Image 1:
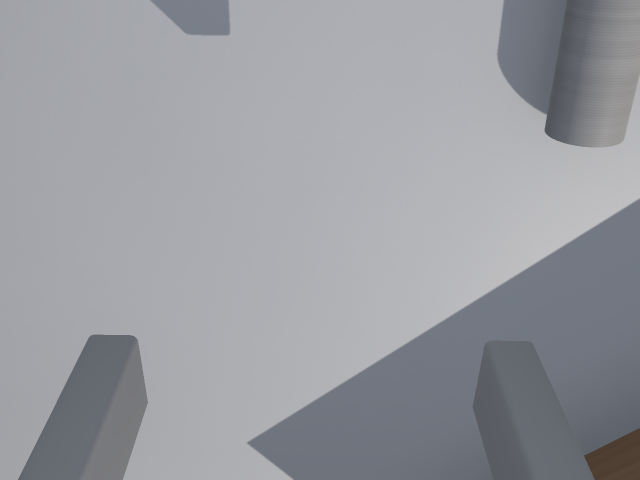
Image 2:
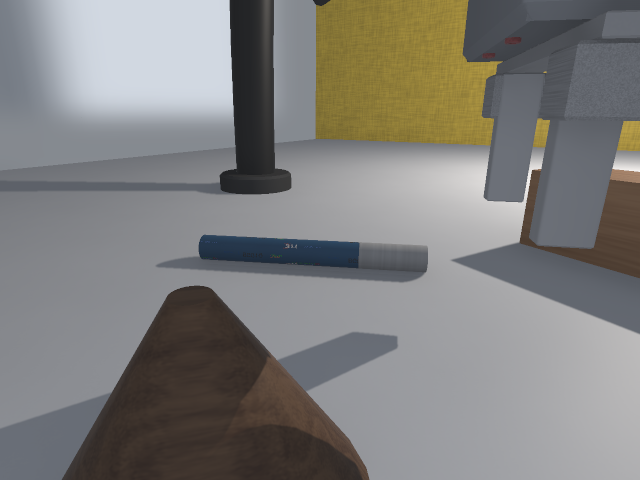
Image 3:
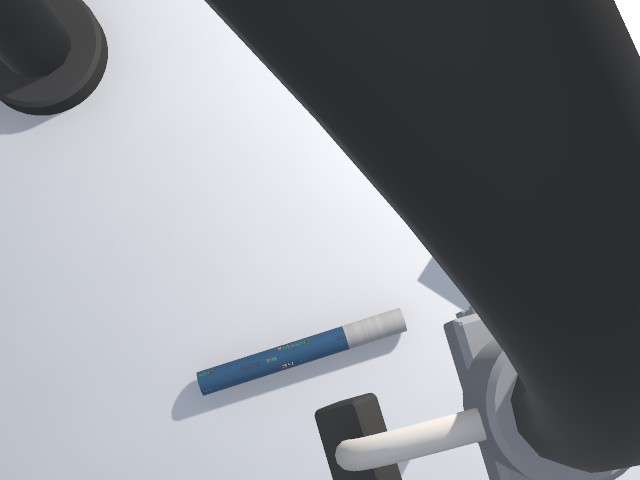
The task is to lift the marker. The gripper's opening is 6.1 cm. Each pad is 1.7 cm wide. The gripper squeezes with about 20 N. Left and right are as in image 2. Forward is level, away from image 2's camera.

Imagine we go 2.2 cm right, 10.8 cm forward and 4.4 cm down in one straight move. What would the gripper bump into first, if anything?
Nothing
